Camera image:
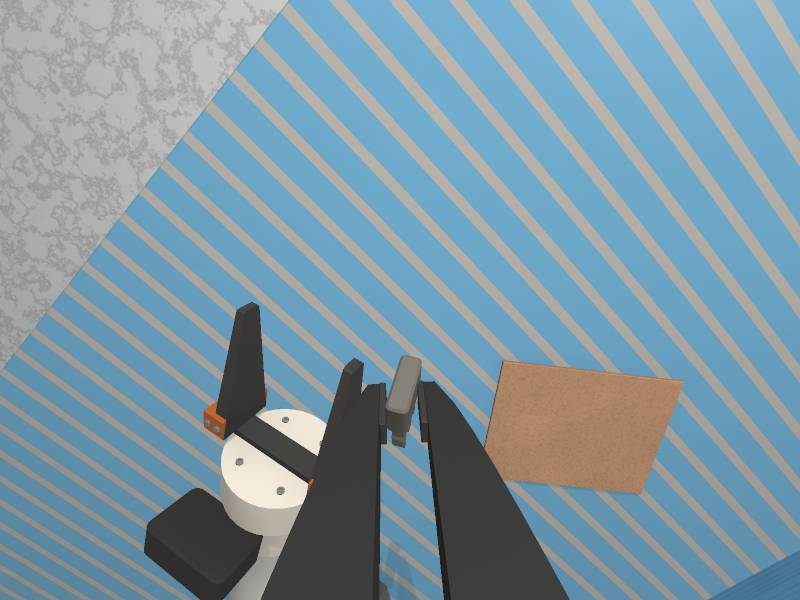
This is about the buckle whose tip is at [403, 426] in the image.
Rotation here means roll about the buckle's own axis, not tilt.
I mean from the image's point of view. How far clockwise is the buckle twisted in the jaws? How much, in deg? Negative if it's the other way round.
+17
